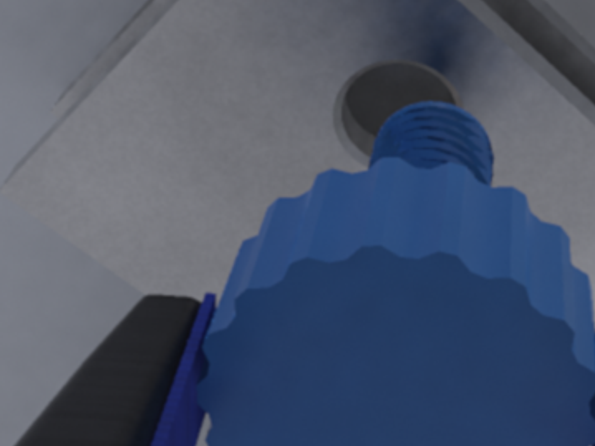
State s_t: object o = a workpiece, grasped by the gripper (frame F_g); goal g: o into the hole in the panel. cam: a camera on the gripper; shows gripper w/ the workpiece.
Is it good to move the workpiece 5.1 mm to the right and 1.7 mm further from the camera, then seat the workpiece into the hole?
Not yet. That move goes the wrong way. Tilt the workpiece's tail end 2° to the right, pivoting on its tip. Move the workpiece 5.1 mm to the left and 1.7 mm further from the camera. Then slide it straight in.
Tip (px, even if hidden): [433, 152]
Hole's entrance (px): [398, 119]
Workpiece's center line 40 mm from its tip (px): [406, 350]
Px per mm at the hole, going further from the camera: 6.3
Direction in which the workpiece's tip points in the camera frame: [0.05, -0.49, 0.87]
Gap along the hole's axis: 11.0 mm
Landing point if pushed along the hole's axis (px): [436, 111]
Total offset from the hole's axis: 5.3 mm
